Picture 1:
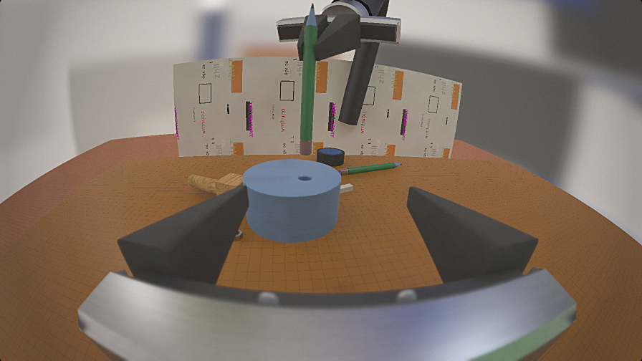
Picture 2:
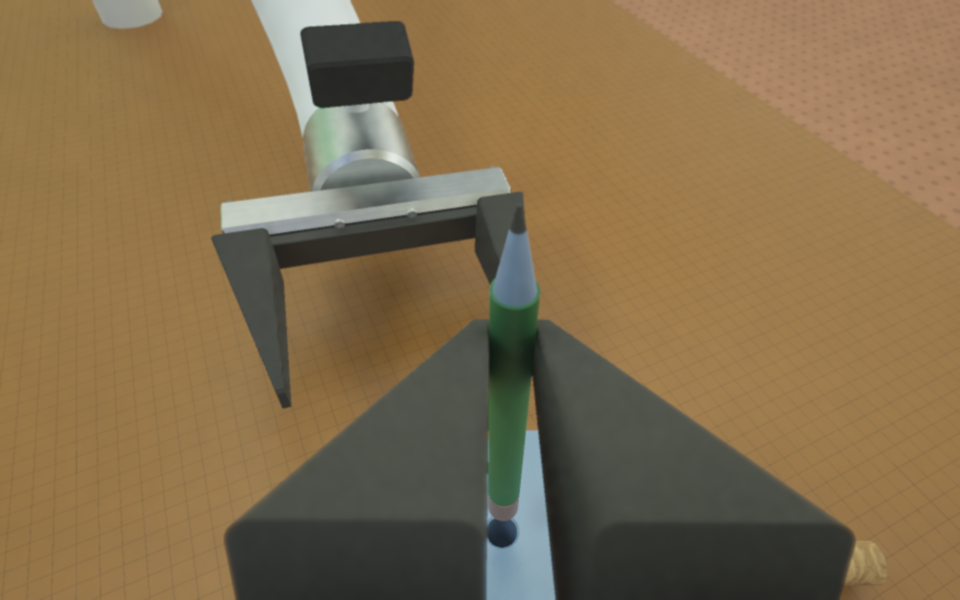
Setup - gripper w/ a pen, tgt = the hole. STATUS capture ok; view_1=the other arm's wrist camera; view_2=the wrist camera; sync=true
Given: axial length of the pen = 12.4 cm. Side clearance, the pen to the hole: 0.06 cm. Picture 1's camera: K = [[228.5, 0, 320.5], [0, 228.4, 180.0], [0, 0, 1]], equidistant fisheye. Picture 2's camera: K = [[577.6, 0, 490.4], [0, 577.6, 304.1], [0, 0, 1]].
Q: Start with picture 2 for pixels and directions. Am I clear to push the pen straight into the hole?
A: Yes. It's lined up and straight, so push it straight in.
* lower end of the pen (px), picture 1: (305, 154)
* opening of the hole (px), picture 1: (304, 177)
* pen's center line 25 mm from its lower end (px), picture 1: (306, 123)
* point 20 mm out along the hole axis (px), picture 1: (305, 155)
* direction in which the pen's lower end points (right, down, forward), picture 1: [-0.05, 0.92, 0.39]
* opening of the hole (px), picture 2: (501, 531)
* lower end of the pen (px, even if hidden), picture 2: (503, 507)
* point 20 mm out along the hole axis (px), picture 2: (502, 508)
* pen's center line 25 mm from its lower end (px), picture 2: (504, 472)
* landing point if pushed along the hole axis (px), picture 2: (501, 531)
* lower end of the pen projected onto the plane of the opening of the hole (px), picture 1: (304, 177)
